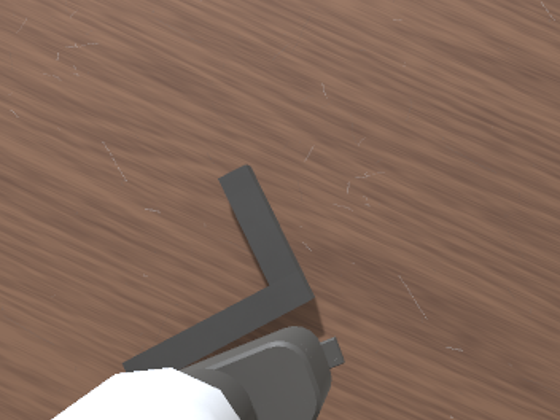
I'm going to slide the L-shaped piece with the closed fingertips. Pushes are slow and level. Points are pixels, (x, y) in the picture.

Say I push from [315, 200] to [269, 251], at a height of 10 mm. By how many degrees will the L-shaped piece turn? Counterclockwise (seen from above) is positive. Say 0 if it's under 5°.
0
